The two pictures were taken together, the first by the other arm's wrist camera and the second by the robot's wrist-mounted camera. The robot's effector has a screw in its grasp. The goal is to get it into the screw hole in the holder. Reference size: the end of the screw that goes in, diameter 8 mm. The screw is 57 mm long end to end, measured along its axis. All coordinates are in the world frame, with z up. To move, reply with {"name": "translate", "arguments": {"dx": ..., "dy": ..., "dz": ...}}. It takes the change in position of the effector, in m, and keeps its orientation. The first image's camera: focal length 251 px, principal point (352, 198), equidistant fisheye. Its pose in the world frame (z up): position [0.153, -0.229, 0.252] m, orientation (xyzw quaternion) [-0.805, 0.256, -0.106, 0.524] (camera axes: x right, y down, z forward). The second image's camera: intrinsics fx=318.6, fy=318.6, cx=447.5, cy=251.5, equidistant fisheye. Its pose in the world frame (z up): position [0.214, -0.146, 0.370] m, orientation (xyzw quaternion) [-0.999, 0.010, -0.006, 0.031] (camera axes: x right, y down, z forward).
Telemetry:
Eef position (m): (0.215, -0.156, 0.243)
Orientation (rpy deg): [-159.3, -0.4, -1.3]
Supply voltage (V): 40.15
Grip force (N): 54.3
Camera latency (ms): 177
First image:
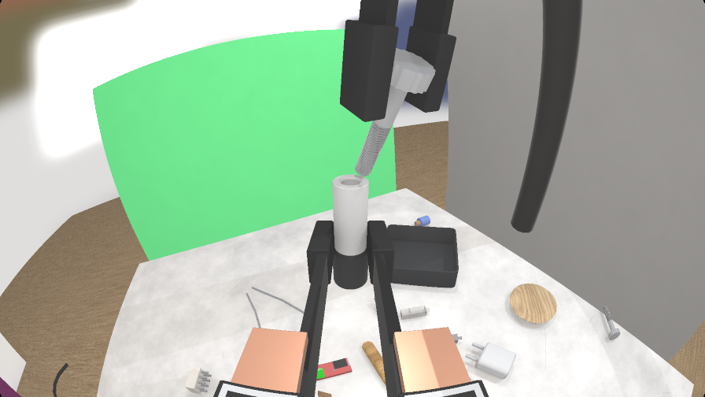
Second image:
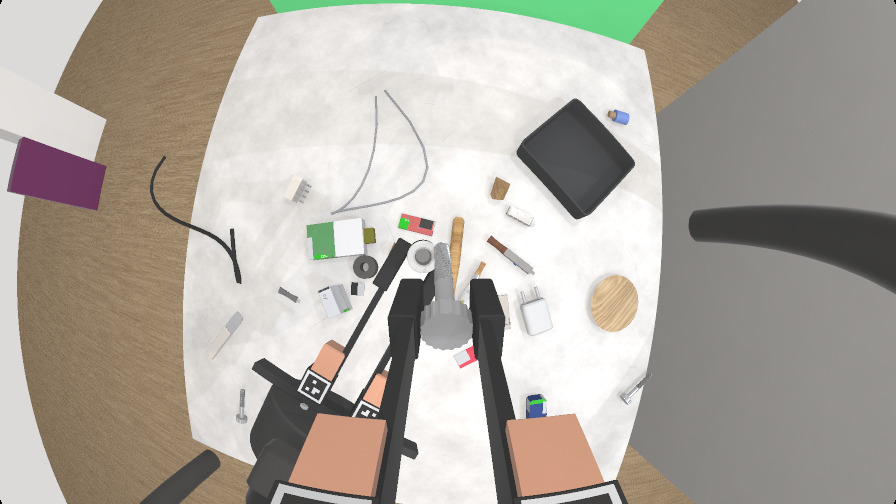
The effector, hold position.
{"name": "translate", "arguments": {"dx": 0.000, "dy": 0.000, "dz": 0.000}}
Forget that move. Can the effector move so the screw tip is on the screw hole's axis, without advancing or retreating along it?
{"name": "translate", "arguments": {"dx": -0.009, "dy": -0.004, "dz": 0.000}}
